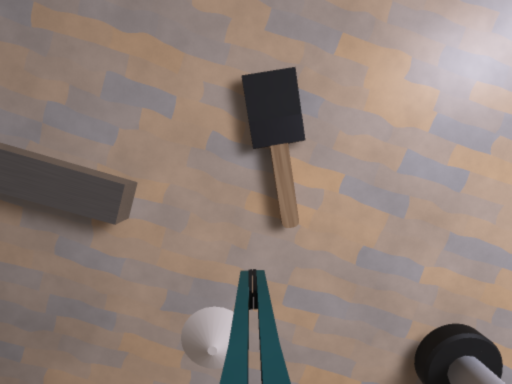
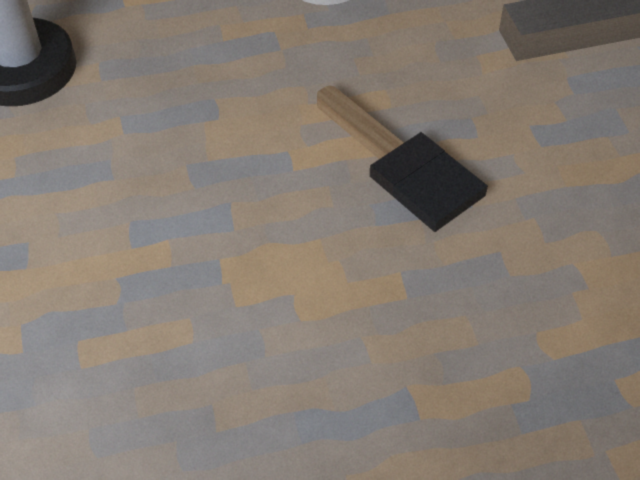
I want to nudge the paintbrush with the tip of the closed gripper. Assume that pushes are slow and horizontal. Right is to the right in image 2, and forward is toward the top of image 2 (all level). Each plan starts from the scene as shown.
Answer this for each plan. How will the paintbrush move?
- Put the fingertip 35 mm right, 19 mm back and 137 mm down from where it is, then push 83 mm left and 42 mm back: It slides, and turns counterclockwise by about 30° (seen from above).
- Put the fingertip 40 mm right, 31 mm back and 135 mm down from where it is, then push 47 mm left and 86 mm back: It slides, and turns counterclockwise by about 40° (seen from above).
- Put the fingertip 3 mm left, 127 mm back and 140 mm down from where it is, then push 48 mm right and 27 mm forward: It slides, and turns counterclockwise by about 25° (seen from above).
